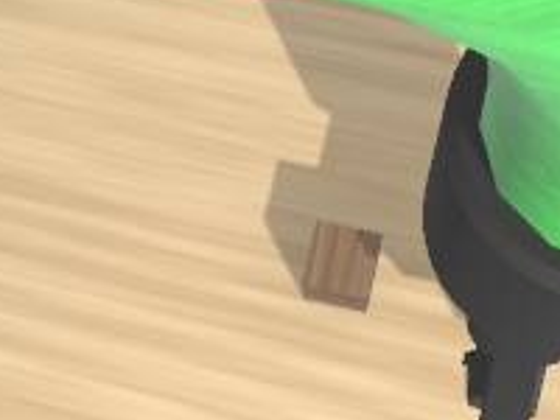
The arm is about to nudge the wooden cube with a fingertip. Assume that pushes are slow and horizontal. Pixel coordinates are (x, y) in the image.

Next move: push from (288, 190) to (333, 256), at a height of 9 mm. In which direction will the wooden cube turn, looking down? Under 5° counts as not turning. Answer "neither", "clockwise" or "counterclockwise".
neither
